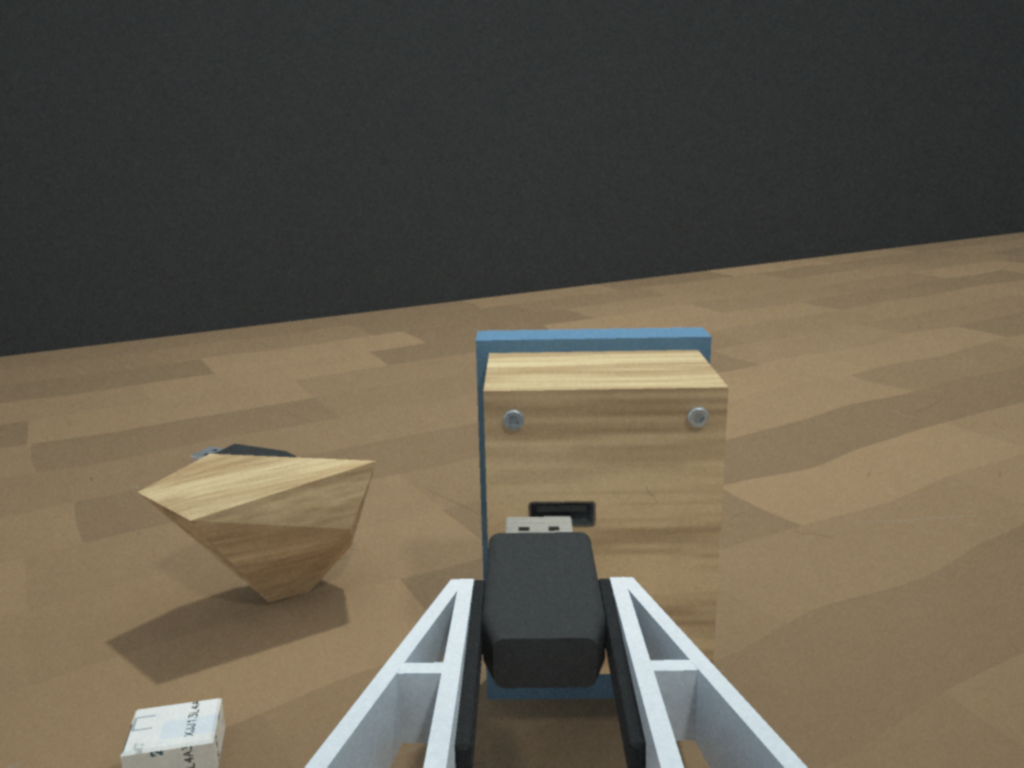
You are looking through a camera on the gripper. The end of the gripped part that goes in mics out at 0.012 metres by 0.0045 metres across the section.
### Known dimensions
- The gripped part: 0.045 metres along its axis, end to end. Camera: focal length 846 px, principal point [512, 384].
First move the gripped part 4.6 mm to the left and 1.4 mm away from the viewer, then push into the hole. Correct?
Not yet. That move goes the wrong way. Swing the gripped part's back end 3 deg away from the viewer, pivoting on its tip. Shift the gripped part 4.6 mm to the right and 1.4 mm away from the viewer. Then slide it straight in.
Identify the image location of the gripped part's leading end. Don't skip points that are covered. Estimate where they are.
[538, 527]
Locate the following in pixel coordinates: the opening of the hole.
[562, 514]
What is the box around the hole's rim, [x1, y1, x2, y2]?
[530, 502, 593, 526]
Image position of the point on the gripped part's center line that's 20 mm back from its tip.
[540, 577]
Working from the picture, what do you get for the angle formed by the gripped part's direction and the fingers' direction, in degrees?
0
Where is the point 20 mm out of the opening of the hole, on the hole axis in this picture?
[567, 564]
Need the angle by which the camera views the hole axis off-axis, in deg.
25
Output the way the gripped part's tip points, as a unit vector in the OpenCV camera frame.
[0.01, -0.24, 0.97]
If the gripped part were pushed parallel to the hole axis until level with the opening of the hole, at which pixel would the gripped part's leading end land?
[537, 509]
